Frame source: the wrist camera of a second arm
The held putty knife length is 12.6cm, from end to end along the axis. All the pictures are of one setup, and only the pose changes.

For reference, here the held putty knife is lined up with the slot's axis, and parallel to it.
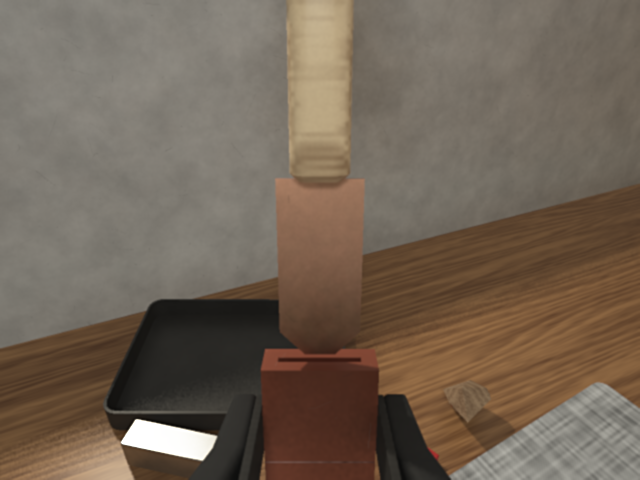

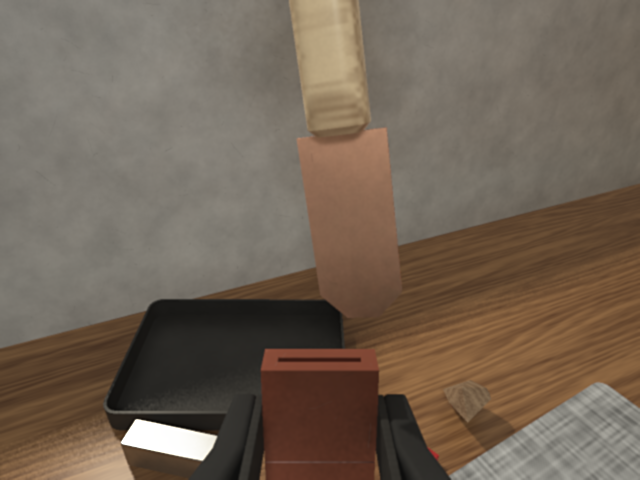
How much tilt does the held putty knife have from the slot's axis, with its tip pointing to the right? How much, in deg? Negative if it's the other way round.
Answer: 8
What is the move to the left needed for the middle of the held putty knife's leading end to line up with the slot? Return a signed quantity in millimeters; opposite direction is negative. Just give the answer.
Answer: 13

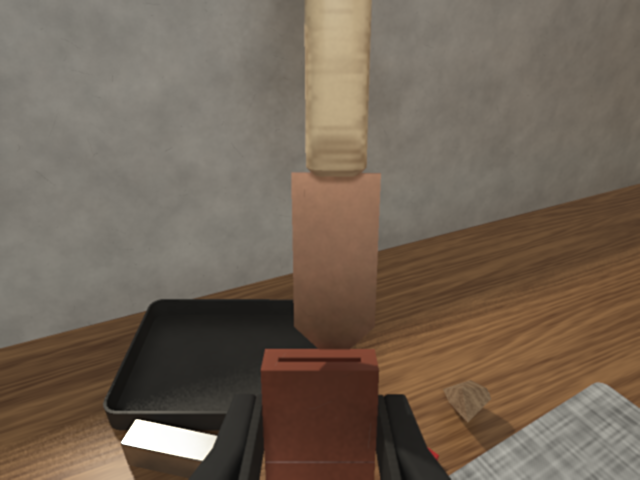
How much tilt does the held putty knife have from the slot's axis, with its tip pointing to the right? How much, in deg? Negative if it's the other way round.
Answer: 0
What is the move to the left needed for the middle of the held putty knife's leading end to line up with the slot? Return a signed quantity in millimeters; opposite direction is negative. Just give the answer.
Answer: 4
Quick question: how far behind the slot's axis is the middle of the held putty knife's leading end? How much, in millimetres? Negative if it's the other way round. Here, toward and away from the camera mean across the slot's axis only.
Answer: 0

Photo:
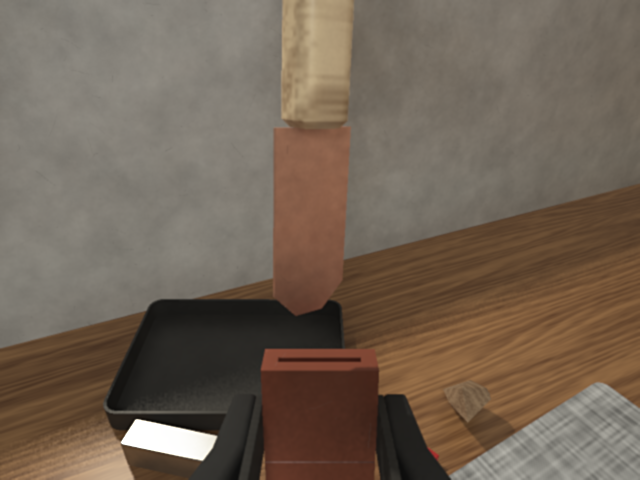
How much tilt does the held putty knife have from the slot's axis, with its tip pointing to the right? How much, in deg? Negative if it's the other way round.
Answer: -2
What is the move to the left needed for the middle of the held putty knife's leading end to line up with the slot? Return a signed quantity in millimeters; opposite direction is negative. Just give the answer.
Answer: -4
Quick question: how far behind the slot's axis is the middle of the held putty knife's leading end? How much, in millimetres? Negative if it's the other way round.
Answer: 1

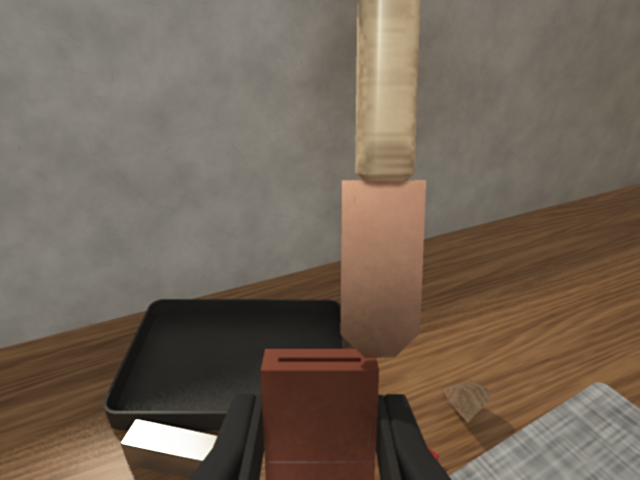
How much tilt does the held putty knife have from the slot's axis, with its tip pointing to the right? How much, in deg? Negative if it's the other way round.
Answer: 1
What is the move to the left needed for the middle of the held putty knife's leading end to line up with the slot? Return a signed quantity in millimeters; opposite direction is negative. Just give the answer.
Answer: 19

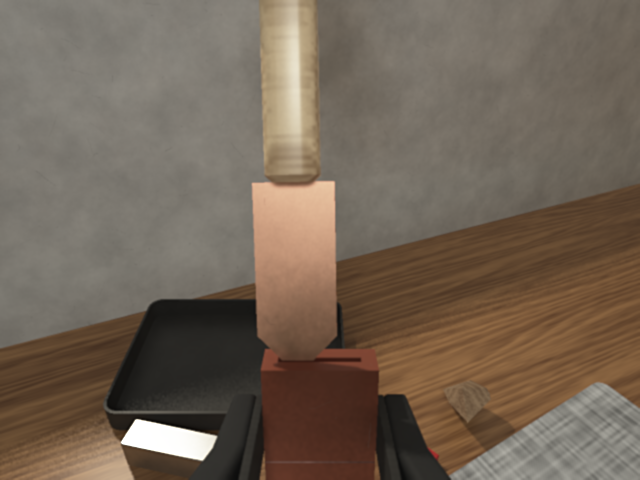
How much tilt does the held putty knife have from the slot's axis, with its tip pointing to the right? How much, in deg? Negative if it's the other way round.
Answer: 1
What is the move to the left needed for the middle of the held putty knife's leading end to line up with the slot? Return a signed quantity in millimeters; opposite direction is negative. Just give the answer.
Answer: -7
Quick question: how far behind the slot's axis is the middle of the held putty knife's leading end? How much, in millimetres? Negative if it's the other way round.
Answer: -1

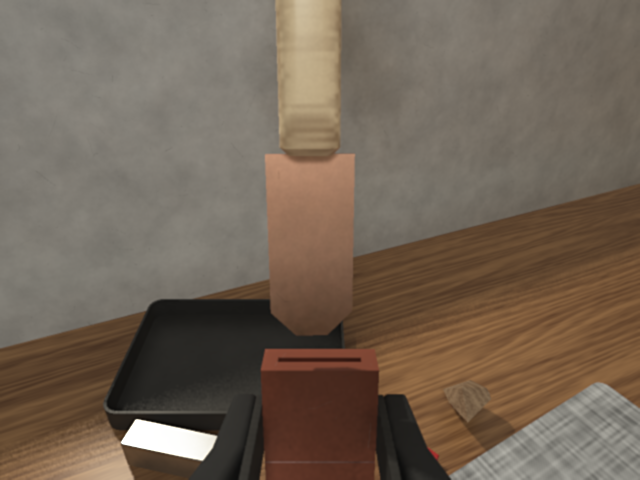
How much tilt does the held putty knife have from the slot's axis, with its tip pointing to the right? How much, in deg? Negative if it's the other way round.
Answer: 0
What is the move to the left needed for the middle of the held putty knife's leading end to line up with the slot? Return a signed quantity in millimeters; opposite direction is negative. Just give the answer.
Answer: -3
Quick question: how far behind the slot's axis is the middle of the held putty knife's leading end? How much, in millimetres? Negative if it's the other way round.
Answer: 0

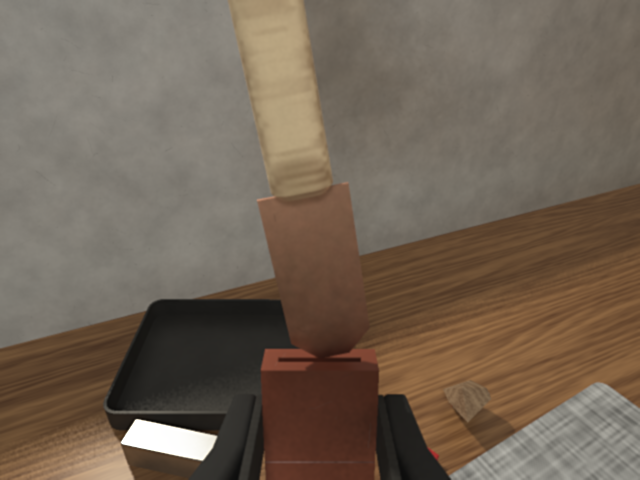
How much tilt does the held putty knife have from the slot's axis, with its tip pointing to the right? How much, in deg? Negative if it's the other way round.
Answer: 9
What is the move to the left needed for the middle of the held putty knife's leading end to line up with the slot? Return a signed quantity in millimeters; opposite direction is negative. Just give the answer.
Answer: 5
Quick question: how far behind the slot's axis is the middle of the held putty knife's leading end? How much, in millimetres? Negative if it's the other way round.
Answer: 1
